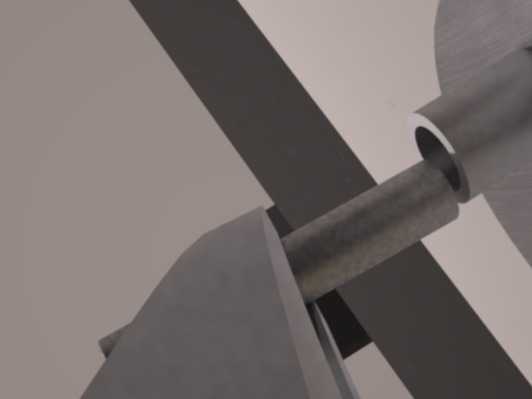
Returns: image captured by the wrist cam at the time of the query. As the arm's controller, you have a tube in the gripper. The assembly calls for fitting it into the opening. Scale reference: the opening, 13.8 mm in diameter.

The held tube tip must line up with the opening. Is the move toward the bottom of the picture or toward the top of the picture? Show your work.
Tip at [438, 190], opening at [437, 158]
Gap along the axis ≈ 2.1 mm
Pushed straight in, it lands at [447, 184]
Its miss has a component of 27.1 px toward the bottom of the picture
Scale that way ≈ 5.43 px/mm
Offset = 27.1 / 5.43 = 5.0 mm
Answer: Up
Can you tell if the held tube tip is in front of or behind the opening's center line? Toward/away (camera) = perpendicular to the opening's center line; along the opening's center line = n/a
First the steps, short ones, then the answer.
Tip at [438, 190], opening at [437, 158]
Gap along the axis ≈ 2.1 mm
Pushed straight in, it lands at [447, 184]
Its miss has a component of 4.7 px away from the viewer
Scale that way ≈ 1.81 px/mm
Offset = 4.7 / 1.81 = 2.6 mm
Answer: Behind
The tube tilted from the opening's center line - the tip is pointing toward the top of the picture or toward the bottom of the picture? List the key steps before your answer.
Tip at [438, 190]
30 mm back along its center line: [299, 268]
If it were straight, that would be at [302, 274]
The difference has a component of 6.8 px toward the top of the picture
At about 5.49 px/mm, that's 6.8 / 5.49 = 1.2 mm
Its tail end leans asin(1.2 / 30) = 2° that way, so its tip points toward the bottom of the picture
Answer: Down
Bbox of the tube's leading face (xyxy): [418, 159, 459, 219]
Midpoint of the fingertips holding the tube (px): [266, 275]
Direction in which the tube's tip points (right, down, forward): [0.87, -0.48, 0.12]
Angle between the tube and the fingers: 72°
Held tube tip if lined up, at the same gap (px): [427, 164]
